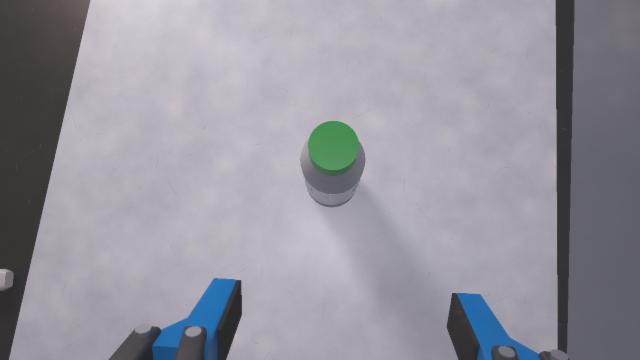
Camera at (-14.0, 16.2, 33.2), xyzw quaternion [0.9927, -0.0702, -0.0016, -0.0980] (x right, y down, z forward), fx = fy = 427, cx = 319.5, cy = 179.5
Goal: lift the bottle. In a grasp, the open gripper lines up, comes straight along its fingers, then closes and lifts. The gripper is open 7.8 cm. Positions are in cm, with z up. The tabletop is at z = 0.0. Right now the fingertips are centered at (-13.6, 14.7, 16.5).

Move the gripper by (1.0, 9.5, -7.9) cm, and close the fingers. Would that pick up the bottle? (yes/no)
yes

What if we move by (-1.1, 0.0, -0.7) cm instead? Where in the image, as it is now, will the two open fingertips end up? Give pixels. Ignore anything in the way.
(217, 299) and (415, 312)

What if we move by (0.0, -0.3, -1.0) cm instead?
(247, 303) and (442, 315)
